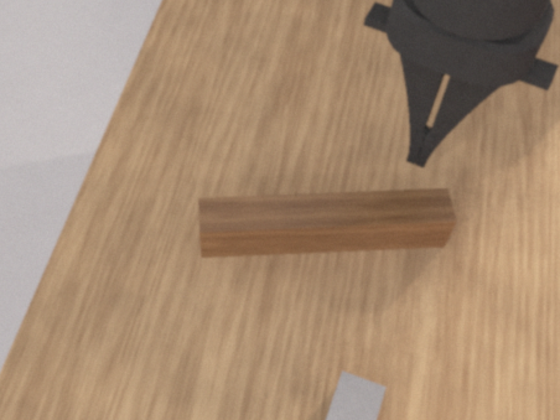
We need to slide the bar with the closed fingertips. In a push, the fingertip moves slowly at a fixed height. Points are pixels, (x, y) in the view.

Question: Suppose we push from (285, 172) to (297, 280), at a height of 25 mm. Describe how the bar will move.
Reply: It slides, and turns counterclockwise by about 45° (seen from above).
